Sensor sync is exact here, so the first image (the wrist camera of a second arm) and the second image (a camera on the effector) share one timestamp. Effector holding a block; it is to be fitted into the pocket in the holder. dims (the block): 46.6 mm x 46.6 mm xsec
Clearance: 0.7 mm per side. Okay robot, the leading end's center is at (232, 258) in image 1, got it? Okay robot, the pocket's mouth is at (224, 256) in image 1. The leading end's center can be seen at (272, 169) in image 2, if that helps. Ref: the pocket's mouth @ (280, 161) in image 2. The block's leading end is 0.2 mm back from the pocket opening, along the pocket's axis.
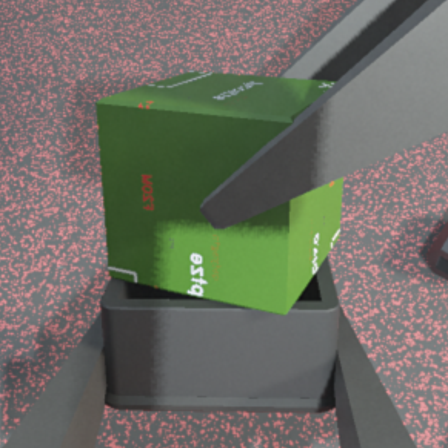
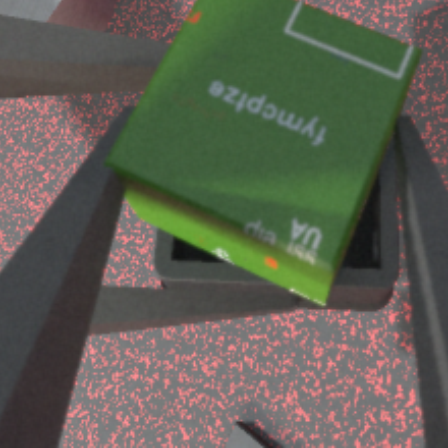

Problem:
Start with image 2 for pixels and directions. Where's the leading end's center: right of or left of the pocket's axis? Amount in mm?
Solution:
2.0 mm left
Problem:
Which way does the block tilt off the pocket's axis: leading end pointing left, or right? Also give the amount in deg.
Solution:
0.0°
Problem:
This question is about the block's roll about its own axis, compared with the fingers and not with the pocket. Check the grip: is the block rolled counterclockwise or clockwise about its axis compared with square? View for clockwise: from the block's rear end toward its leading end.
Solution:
Clockwise
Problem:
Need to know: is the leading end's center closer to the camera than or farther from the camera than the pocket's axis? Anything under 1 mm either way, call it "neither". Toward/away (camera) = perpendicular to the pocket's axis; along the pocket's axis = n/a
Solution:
Closer
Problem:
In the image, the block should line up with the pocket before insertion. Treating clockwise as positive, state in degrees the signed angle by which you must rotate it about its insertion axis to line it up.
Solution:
-21.9°
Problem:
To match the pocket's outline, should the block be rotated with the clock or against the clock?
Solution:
against
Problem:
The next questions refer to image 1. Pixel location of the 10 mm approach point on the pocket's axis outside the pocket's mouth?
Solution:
(224, 222)
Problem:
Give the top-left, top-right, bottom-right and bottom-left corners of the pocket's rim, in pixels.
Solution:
(149, 221), (305, 223), (322, 301), (117, 298)
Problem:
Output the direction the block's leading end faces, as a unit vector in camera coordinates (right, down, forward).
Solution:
[-0.01, 0.94, 0.35]
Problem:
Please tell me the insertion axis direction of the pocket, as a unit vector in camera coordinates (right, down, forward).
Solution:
[-0.01, 0.94, 0.35]
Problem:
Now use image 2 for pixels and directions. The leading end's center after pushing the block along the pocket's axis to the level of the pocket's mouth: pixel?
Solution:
(272, 170)
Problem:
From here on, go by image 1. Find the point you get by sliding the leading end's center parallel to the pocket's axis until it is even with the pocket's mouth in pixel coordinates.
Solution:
(232, 259)
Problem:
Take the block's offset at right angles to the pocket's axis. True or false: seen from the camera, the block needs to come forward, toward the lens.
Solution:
False
